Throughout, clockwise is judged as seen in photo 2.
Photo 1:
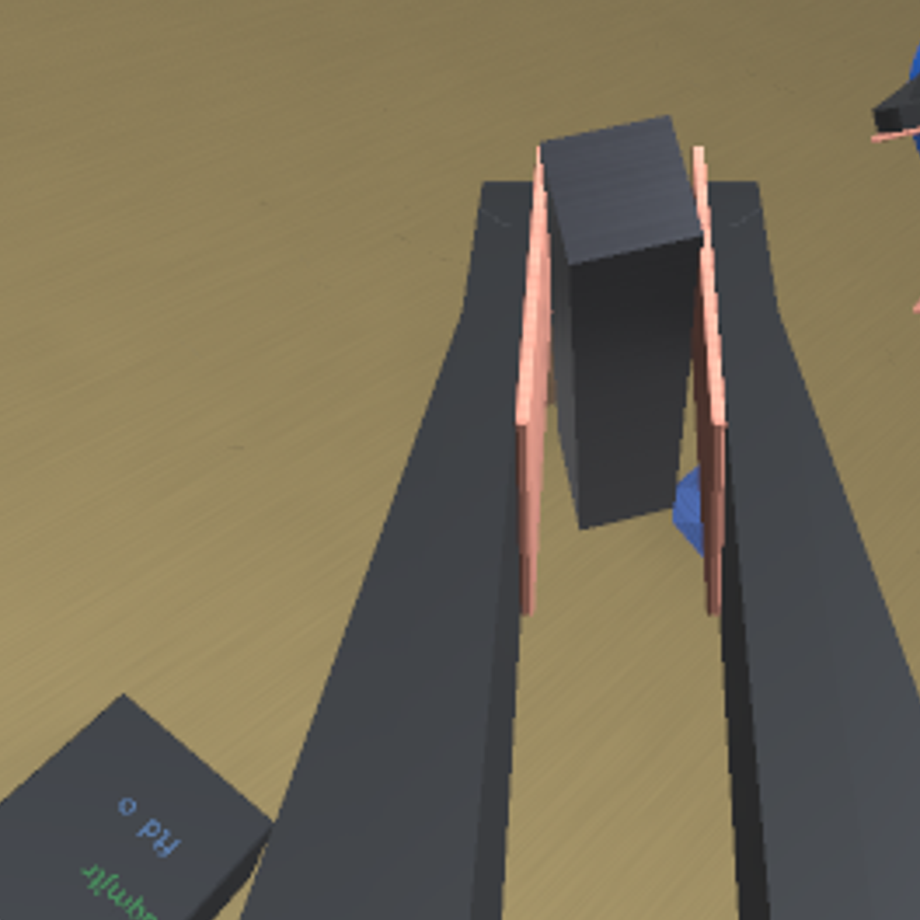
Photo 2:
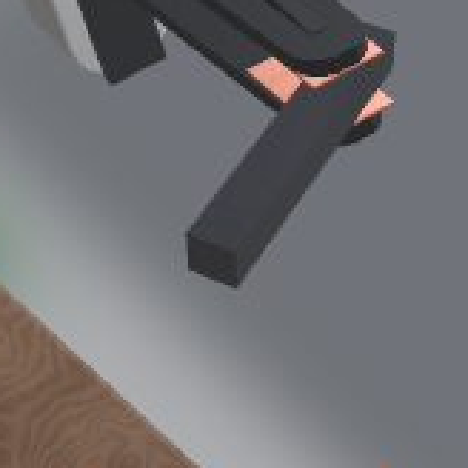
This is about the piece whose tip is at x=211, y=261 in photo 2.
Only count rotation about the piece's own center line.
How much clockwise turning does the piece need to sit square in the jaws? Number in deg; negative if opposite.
-14

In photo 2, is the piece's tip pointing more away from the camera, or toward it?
toward

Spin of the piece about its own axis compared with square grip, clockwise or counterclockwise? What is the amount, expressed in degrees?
clockwise, 14°
